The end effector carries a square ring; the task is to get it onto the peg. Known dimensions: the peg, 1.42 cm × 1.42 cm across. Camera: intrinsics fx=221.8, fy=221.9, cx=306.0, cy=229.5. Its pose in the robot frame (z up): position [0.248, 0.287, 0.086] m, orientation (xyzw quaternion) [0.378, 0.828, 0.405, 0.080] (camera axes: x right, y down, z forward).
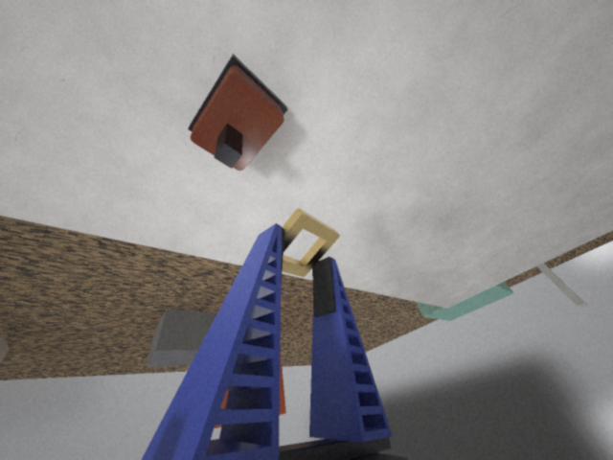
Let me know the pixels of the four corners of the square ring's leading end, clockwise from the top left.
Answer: [297, 206], [335, 229], [300, 271], [256, 258]

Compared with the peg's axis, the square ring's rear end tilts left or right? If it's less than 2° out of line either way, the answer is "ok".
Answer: right

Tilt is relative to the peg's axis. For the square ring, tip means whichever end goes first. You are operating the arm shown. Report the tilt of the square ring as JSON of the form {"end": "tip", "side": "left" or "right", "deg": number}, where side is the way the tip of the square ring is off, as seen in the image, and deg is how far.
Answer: {"end": "tip", "side": "left", "deg": 17}

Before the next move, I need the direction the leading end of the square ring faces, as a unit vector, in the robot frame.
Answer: [0.30, -0.12, -0.95]

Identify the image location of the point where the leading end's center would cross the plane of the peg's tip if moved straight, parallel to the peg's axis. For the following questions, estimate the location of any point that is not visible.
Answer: [285, 172]

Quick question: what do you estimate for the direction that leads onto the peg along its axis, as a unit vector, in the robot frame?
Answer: [0.00, 0.00, -1.00]

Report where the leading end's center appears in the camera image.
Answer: [299, 243]

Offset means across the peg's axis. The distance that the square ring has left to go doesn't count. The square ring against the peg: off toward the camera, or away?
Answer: away

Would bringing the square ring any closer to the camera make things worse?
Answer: No

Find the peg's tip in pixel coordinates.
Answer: [228, 156]

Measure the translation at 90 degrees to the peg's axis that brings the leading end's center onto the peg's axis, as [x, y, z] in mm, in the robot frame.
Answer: [16.2, -40.9, 0.0]

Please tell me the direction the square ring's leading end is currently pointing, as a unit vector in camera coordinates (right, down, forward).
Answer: [-0.46, -0.57, 0.68]

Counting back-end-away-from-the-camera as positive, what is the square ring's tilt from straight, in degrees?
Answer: -9 degrees

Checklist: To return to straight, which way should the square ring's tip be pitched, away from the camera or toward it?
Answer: The tip should be pitched 9° toward the camera.

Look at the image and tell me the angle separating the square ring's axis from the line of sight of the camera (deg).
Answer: 49°

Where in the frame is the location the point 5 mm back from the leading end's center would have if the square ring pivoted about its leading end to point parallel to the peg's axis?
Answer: [300, 249]

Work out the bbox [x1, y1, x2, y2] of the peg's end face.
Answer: [213, 143, 242, 168]

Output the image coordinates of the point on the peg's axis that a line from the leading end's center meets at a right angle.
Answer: [219, 231]

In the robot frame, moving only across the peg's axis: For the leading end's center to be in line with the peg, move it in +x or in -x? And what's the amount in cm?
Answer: +x, 1.6 cm

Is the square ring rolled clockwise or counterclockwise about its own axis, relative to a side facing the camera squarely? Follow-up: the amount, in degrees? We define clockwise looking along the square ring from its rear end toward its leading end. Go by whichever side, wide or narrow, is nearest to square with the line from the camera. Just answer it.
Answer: counterclockwise, 22°
